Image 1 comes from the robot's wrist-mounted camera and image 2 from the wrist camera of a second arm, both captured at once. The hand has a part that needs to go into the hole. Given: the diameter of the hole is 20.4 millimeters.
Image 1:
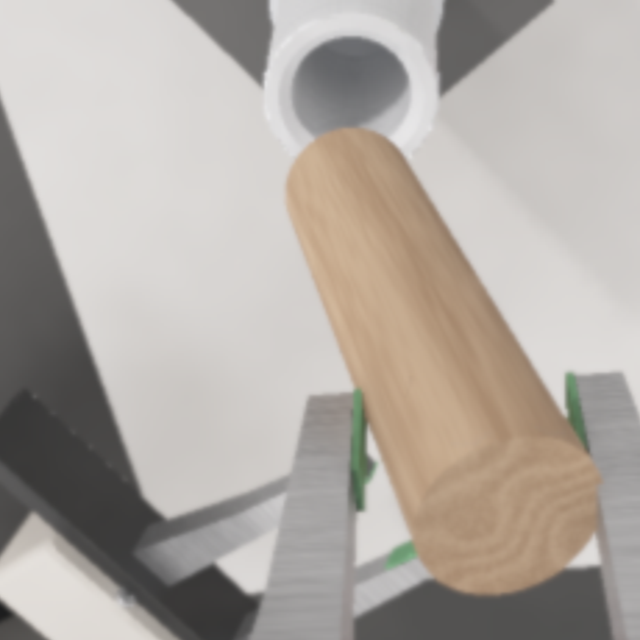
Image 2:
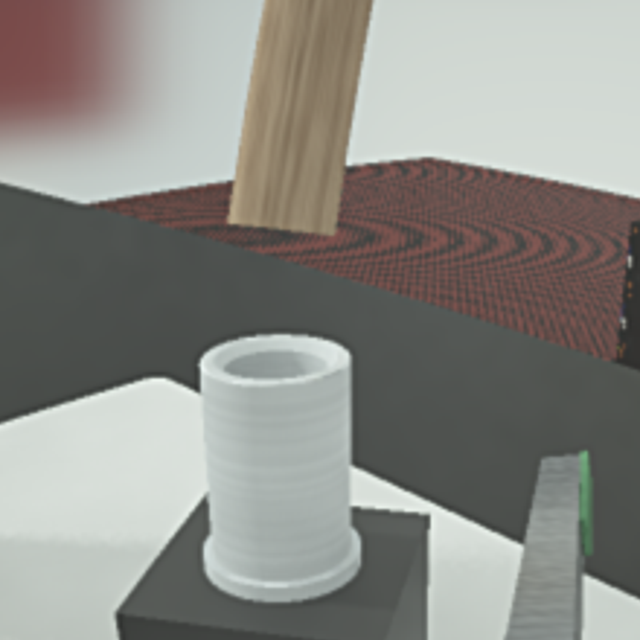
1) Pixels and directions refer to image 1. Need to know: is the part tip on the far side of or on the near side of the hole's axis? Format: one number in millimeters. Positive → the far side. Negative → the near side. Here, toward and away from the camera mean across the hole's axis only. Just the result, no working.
2.3

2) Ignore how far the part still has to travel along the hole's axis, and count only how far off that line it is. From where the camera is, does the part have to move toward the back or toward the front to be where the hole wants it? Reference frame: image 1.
front

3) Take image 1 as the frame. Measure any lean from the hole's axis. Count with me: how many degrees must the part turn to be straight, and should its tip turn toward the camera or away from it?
7 degrees, toward the camera.

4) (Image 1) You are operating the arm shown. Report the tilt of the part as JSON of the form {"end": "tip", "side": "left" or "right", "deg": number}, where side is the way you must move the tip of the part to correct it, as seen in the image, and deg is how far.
{"end": "tip", "side": "right", "deg": 12}

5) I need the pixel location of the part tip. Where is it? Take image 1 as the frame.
(348, 190)

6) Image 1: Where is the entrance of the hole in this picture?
(351, 100)

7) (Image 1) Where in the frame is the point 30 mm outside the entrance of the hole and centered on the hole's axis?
(346, 191)

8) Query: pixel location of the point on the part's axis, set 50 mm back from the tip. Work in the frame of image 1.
(428, 353)

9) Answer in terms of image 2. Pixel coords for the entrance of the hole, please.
(275, 357)

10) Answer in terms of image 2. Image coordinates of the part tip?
(281, 229)

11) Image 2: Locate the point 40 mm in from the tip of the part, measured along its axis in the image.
(315, 17)

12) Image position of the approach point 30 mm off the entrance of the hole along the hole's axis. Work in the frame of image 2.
(274, 204)

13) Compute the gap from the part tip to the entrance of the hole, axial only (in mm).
25.6 mm

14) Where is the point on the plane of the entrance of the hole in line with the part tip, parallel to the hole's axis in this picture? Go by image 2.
(282, 360)

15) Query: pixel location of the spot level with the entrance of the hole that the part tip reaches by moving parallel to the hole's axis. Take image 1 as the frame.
(352, 113)

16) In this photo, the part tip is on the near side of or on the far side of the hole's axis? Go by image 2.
near side

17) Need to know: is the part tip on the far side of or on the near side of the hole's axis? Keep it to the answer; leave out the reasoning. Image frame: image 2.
near side
